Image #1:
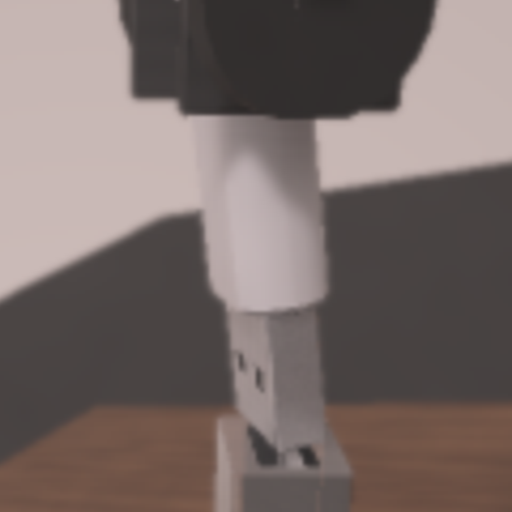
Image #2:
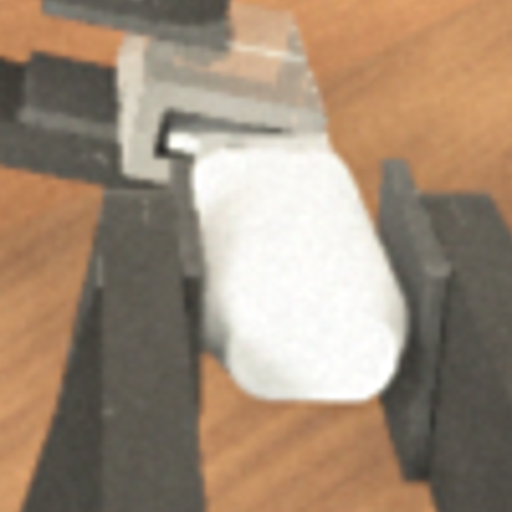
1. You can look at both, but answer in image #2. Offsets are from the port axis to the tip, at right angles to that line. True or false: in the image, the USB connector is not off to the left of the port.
True
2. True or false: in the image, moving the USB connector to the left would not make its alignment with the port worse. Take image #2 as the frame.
True
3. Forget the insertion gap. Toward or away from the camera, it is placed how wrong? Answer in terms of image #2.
Too far away from the camera
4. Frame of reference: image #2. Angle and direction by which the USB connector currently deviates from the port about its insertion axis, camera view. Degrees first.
12° counterclockwise
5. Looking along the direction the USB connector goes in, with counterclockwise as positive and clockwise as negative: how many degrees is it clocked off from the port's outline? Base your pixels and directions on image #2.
12°
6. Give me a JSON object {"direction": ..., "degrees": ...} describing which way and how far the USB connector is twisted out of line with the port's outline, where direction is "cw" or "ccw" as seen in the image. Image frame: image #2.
{"direction": "ccw", "degrees": 12}
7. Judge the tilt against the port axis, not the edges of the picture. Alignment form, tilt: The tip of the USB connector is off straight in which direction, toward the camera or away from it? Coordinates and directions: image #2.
The tip is off straight by 9° away from the camera.
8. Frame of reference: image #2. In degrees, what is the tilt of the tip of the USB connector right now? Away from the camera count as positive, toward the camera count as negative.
+9°
